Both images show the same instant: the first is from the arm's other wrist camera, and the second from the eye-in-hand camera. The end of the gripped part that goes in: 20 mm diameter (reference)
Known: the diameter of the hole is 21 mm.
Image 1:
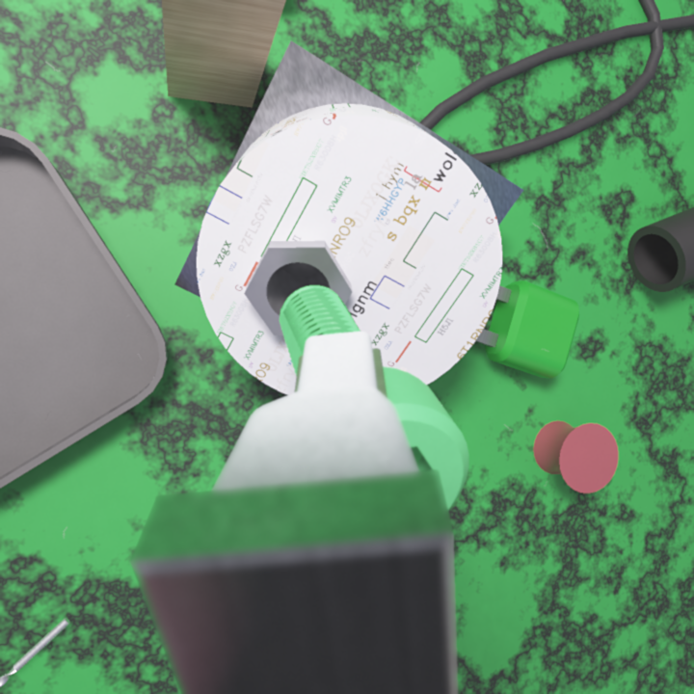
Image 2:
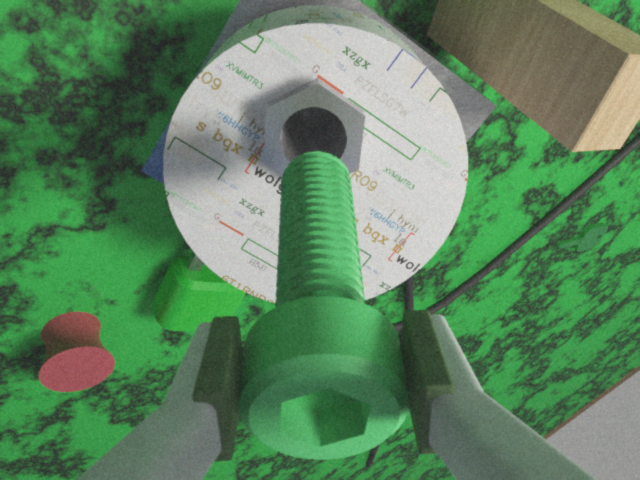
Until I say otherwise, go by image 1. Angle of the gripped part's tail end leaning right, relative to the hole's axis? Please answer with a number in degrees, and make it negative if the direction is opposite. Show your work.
Leading end at [312, 315]
10 mm back along its center line: [318, 329]
If it were straight, that would be at [312, 330]
The difference has a component of 6.3 px right
At about 3.6 px/mm, that's 6.3 / 3.6 = 1.8 mm
Its tail end leans asin(1.8 / 10) = 10° that way, so its leading end points left
=> 10
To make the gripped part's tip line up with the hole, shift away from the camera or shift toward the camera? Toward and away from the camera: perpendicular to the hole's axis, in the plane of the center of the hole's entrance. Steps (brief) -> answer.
Image 1: leading end at [312, 315], hole at [298, 292]
Image 2: leading end at [316, 180], hole at [313, 140]
Let g be the gap along the axis, d the offset away from image 1's camera, and s the offset to the right in image 1
s ≈ 4.8 mm
In image 1 it looks 6.4 mm out along the axis: 0.37 g + 0.93 d - 0.03 s = 6.4
In image 2 it looks 0.4 mm across the axis (right is positive): -0.98 d - 0.17 s = 0.4
Solving: g = 20.8 mm, d = -1.2 mm
=> Away
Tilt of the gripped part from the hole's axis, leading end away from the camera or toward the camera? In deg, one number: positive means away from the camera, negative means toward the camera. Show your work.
Leading end at [312, 315]
10 mm back along its center line: [318, 329]
If it were straight, that would be at [312, 330]
The difference has a component of 1.1 px toward the camera
At about 3.24 px/mm, that's 1.1 / 3.24 = 0.3 mm
Its tail end leans asin(0.3 / 10) = 2° that way, so its leading end points away from the camera
=> 2
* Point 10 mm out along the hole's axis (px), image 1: [297, 304]
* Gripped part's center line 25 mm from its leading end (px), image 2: [318, 234]
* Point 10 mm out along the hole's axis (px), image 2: [313, 150]
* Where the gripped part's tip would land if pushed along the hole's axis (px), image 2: [315, 154]
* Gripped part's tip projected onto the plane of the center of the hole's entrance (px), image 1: [313, 289]
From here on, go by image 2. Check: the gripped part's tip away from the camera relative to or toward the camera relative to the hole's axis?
Away
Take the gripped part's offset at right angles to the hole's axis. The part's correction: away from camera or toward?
Toward the camera.
